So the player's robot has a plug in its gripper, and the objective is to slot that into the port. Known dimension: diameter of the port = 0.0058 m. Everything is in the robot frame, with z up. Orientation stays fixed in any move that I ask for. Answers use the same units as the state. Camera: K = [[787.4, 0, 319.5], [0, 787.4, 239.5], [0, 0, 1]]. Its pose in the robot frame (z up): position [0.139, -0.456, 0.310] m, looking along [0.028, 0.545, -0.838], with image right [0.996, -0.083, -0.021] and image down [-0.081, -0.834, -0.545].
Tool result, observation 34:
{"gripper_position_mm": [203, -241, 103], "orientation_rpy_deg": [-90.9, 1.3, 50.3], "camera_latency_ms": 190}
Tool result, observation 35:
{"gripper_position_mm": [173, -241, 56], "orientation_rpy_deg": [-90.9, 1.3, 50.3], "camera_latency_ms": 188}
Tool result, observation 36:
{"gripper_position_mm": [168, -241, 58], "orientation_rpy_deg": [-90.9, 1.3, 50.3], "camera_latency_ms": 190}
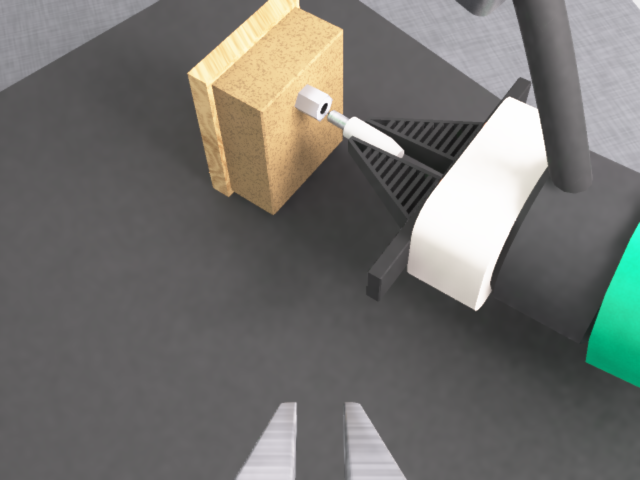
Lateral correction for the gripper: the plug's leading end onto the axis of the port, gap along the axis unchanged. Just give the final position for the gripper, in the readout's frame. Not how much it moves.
[168, -241, 60]
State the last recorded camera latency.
190 ms
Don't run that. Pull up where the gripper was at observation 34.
[203, -241, 103]
